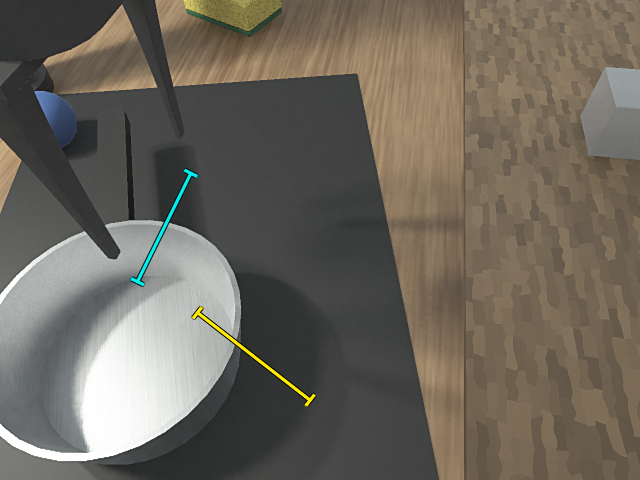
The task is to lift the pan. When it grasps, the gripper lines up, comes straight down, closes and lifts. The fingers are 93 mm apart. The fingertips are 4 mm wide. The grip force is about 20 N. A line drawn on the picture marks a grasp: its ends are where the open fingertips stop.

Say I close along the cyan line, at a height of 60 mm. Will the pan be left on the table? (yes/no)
yes
